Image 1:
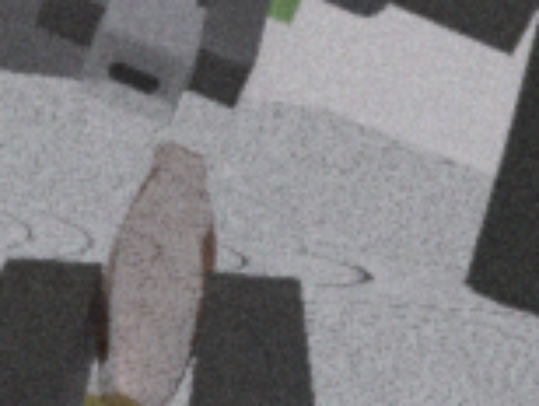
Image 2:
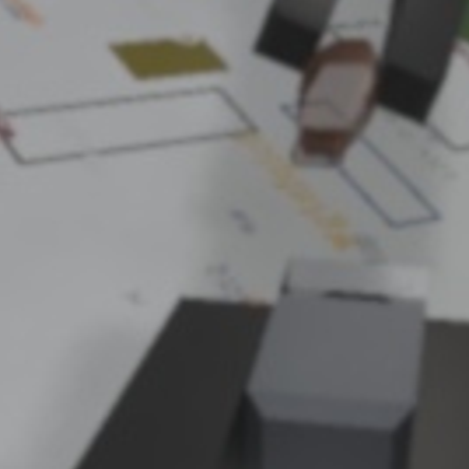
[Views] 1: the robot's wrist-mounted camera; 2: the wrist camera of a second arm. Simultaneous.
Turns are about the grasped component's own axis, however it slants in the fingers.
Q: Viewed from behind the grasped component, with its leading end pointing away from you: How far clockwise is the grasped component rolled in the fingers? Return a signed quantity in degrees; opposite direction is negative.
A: 21
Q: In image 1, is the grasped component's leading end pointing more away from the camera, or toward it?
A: away
